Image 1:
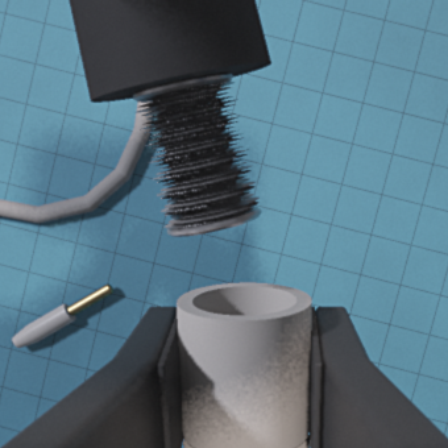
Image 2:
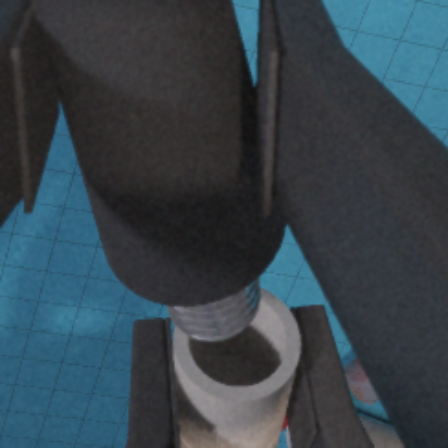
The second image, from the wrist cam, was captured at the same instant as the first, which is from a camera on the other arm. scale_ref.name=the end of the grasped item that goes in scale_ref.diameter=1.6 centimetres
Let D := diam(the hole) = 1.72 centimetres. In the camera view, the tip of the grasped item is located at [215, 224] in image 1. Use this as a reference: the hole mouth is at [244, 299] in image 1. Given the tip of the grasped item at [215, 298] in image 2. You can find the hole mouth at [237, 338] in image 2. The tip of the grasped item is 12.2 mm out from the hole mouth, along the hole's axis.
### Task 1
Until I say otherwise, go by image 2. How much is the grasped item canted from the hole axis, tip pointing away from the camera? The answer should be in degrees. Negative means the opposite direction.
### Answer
2
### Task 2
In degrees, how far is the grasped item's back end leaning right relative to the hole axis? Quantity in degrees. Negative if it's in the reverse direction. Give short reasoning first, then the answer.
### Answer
Tip at [215, 298]
50 mm back along its center line: [159, 96]
If it were straight, that would be at [238, 92]
The difference has a component of 78.0 px left
At about 7.73 px/mm, that's 78.0 / 7.73 = 10.1 mm
Its back end leans asin(10.1 / 50) = 12° that way, so its tip points right
So: -12
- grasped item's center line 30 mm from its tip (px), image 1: [168, 27]
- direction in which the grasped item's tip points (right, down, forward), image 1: [0.20, 0.94, 0.26]
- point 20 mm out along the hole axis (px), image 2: [246, 274]
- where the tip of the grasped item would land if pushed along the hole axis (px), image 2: [210, 336]
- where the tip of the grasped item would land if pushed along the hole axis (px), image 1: [217, 298]
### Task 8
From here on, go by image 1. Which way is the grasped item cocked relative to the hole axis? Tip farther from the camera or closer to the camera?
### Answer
closer
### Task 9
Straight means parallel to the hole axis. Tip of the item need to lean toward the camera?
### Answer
No
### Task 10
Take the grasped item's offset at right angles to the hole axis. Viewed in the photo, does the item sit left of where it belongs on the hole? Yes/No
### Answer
Yes
